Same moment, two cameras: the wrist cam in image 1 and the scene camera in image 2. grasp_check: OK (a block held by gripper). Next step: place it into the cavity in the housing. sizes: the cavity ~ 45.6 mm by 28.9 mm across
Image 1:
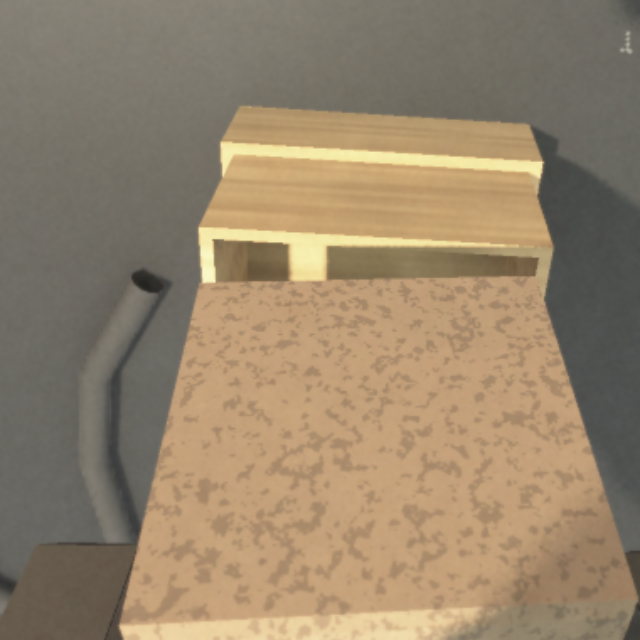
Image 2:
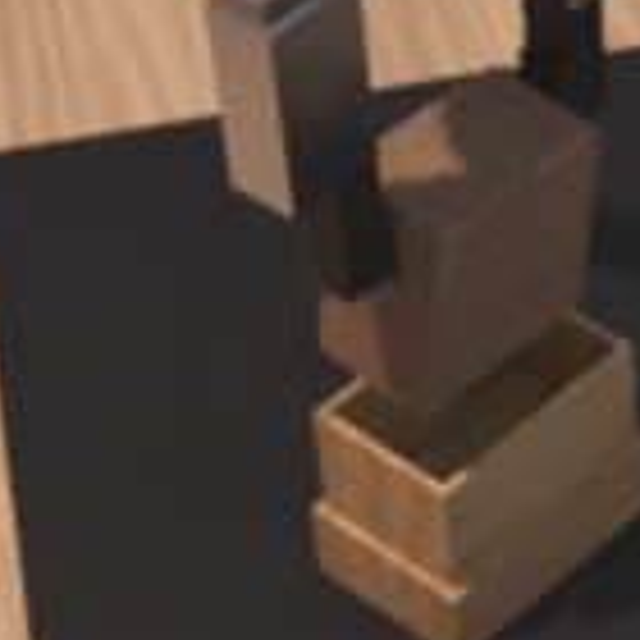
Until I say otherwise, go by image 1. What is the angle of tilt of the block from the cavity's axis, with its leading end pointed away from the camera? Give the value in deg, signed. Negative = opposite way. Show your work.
Leading end at [370, 346]
30 mm back along its center line: [378, 550]
If it were straight, that would be at [358, 530]
The difference has a component of 21.0 px farther from the camera
At about 6.57 px/mm, that's 21.0 / 6.57 = 3.2 mm
Its back end leans asin(3.2 / 30) = 6° that way, so its leading end points closer to the camera
=> -6

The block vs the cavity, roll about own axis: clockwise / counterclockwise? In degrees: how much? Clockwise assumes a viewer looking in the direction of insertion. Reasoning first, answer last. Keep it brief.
Across its leading end, its midline runs from [220, 350] to [516, 342]
Matched to the cavity, that would run from [219, 345] to [515, 347]
So it's rolled about 2° counterclockwise
=> Counterclockwise, 2 degrees

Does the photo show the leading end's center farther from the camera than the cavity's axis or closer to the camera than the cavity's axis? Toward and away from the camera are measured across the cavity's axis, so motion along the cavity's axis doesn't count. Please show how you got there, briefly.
Image 1: leading end at [370, 346], cavity at [372, 331]
Image 2: leading end at [452, 328], cavity at [475, 379]
Let g be the gap along the axis, d the offset away from image 1's camera, and s the offset to the right in image 1
s ≈ -0.1 mm
In image 1 it looks 2.0 mm out along the axis: 0.6 g + 0.8 d = 2.0
In image 2 it looks 9.5 mm out along the axis: 0.71 g - 0.52 d + 0.46 s = 9.5
Solving: g = 9.9 mm, d = -4.9 mm
=> Closer

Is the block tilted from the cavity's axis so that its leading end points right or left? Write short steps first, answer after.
Leading end at [370, 346]
30 mm back along its center line: [378, 550]
If it were straight, that would be at [358, 530]
The difference has a component of 21.5 px right
At about 9.76 px/mm, that's 21.5 / 9.76 = 2.2 mm
Its back end leans asin(2.2 / 30) = 4° that way, so its leading end points left
=> Left
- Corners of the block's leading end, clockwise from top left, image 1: [209, 283], [526, 277], [507, 400], [229, 409]
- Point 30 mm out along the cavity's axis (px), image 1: [362, 488]
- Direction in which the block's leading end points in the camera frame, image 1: [-0.07, -0.59, 0.81]
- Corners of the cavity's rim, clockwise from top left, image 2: [327, 411], [505, 279], [619, 347], [443, 486]
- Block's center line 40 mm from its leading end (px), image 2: [465, 165]
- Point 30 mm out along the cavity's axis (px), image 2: [463, 258]
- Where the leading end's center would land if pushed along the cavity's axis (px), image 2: [455, 367]
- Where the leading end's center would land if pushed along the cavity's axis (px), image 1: [373, 304]
